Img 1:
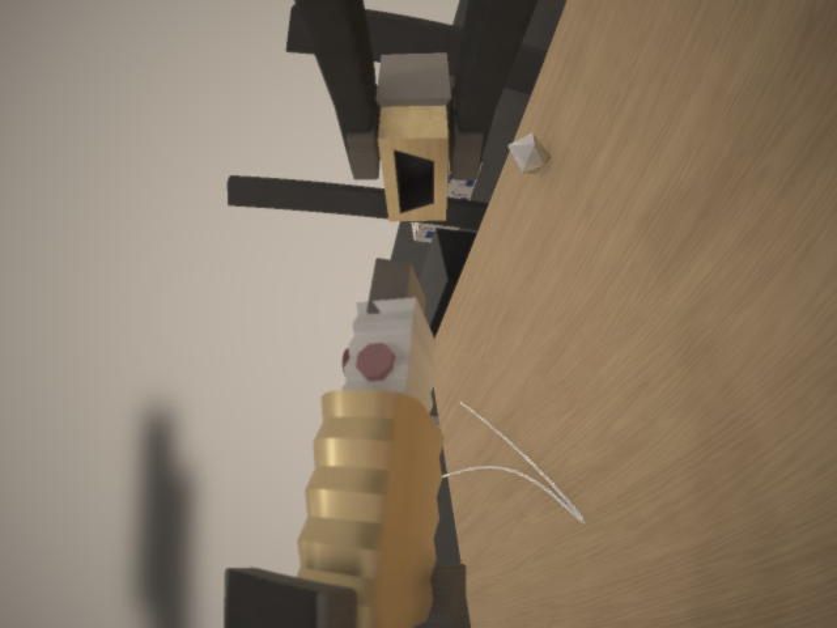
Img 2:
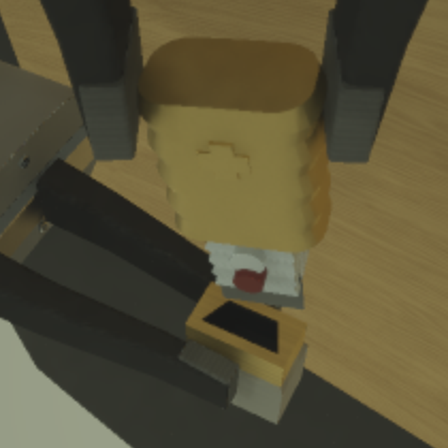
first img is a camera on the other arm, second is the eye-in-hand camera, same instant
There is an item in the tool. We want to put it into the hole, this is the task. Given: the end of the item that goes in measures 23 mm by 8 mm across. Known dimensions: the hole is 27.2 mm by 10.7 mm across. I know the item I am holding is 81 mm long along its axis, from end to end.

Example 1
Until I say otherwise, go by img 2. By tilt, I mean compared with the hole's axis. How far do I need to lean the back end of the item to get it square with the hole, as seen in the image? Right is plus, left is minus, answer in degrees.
8°
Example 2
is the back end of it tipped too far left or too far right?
left
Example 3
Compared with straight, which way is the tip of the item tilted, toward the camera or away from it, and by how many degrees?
Away from the camera, 2°
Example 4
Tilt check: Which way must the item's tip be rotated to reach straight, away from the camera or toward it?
The tip must be rotated 2° toward the camera.
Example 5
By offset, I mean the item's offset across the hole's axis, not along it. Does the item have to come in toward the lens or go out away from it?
out
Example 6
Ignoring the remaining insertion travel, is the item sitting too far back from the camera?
No.
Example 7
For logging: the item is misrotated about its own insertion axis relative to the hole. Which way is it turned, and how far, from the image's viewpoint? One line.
counterclockwise 13 degrees
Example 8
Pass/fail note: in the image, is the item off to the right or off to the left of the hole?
Off to the right
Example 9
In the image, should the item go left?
Yes
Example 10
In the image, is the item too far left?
No
